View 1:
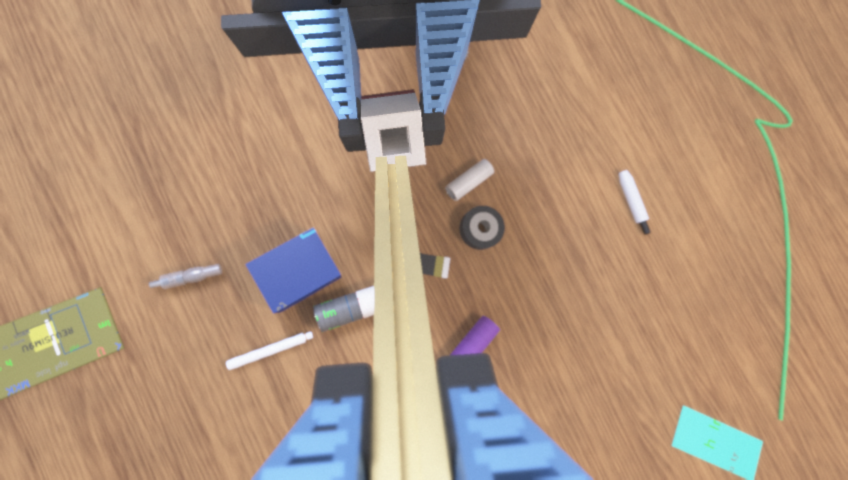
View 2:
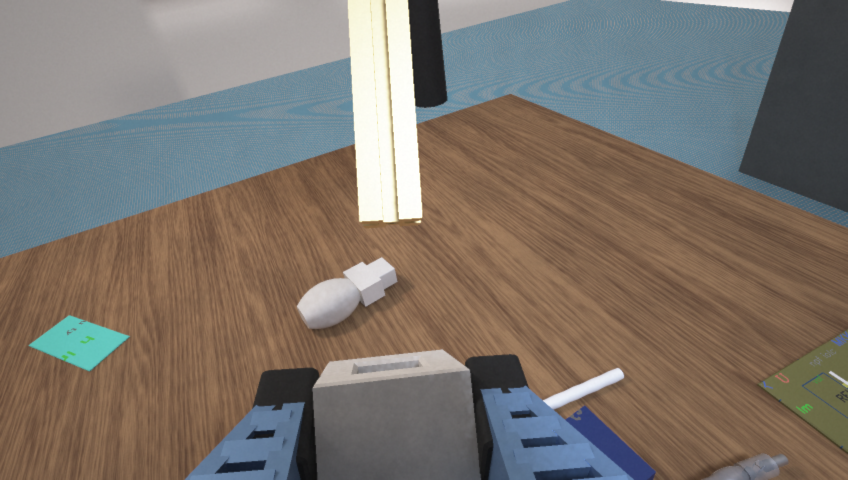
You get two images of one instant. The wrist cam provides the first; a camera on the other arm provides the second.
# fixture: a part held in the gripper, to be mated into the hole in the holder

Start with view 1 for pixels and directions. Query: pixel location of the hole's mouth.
(394, 142)

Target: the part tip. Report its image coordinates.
(391, 170)

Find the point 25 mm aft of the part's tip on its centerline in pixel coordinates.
(394, 206)

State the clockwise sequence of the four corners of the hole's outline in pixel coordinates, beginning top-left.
(378, 130), (407, 127), (410, 153), (382, 156)

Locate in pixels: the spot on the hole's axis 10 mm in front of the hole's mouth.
(396, 153)

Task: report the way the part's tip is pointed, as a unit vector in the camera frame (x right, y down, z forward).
[-0.08, -0.54, 0.84]

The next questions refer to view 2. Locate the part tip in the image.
(391, 223)

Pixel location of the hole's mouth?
(389, 364)

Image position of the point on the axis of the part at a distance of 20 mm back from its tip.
(385, 110)

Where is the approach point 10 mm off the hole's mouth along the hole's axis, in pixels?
(384, 302)

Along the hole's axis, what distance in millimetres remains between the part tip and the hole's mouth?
23.2 mm

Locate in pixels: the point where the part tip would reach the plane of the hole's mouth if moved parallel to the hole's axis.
(403, 362)

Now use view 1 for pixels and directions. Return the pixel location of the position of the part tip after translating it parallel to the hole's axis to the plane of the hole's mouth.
(388, 142)

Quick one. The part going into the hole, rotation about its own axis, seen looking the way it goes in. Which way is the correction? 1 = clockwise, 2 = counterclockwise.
2

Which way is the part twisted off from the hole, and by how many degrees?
Clockwise, 4°

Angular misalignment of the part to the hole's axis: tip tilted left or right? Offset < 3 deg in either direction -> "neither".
neither

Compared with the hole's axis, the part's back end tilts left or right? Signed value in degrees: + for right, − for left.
-1

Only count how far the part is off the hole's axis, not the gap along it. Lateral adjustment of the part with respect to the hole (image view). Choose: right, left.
Right

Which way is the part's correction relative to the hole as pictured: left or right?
Right

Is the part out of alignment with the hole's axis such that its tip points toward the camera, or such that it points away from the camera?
away

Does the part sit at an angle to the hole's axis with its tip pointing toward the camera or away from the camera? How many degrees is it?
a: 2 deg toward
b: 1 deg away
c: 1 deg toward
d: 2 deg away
d
